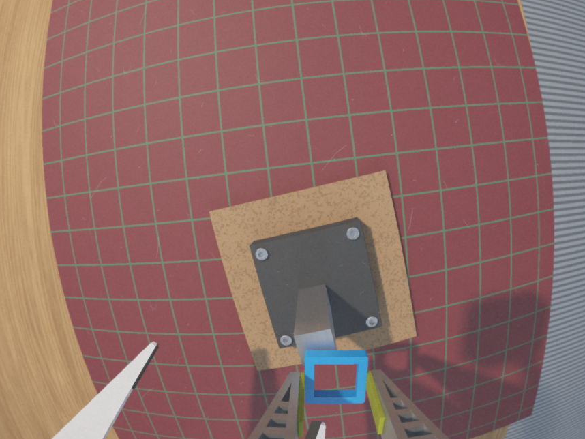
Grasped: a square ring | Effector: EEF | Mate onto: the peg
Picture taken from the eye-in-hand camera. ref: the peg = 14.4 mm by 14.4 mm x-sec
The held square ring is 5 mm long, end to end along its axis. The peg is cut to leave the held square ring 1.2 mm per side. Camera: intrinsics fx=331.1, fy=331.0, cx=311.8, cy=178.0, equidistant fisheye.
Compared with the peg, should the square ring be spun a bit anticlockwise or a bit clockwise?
anticlockwise
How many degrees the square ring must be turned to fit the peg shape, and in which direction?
13° counterclockwise
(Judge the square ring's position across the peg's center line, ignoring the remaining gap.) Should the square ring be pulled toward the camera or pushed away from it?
pulled
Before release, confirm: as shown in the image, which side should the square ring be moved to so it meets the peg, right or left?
Left
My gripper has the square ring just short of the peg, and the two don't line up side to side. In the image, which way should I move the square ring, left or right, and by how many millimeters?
Left, 6.6 mm
